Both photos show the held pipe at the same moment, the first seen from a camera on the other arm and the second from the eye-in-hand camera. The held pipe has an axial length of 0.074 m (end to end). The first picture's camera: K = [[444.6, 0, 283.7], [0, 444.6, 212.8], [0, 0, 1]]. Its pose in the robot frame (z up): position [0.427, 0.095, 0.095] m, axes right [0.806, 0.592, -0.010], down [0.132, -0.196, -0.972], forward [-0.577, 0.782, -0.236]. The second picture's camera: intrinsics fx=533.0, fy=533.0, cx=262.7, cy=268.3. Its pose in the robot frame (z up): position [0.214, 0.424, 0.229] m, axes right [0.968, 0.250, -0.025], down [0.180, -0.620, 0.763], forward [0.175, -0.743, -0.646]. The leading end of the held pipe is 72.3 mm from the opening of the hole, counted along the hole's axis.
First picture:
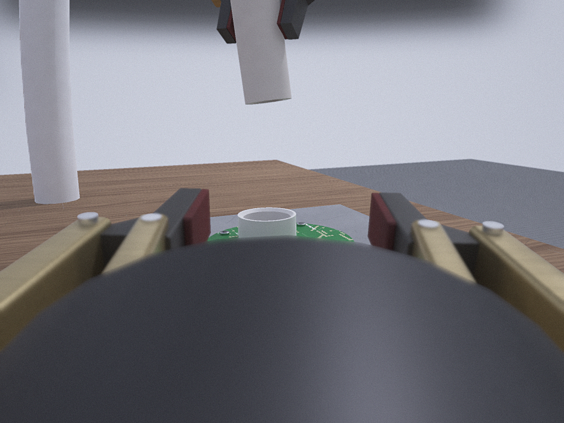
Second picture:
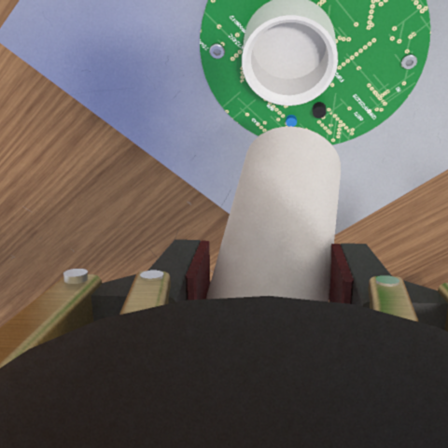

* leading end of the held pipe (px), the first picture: (268, 101)
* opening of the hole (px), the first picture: (266, 213)
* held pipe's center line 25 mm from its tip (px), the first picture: (263, 60)
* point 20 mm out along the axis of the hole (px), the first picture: (266, 184)
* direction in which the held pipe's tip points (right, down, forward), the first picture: [0.13, 0.97, 0.19]
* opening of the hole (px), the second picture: (289, 63)
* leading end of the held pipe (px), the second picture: (292, 167)
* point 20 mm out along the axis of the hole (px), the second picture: (289, 90)
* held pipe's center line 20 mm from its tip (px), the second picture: (284, 211)
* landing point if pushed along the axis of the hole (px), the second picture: (290, 51)
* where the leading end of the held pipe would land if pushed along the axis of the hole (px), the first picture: (270, 212)
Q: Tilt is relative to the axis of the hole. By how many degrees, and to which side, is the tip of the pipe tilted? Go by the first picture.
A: 7° to the right
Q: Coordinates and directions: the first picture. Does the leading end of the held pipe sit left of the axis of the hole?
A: no
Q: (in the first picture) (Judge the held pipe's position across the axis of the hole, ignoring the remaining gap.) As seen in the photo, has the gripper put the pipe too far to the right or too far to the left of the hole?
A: It has put it too far to the right.
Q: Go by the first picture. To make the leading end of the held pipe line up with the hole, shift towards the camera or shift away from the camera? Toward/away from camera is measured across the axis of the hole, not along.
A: towards
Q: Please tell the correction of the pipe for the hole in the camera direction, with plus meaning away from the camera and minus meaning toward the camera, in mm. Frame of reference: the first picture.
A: -4.7 mm
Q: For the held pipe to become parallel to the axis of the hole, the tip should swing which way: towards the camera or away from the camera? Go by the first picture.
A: away
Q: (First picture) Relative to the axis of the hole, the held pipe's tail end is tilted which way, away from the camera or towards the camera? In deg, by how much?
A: 3 degrees away
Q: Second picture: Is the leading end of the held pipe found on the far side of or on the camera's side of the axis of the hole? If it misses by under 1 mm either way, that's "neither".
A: camera's side
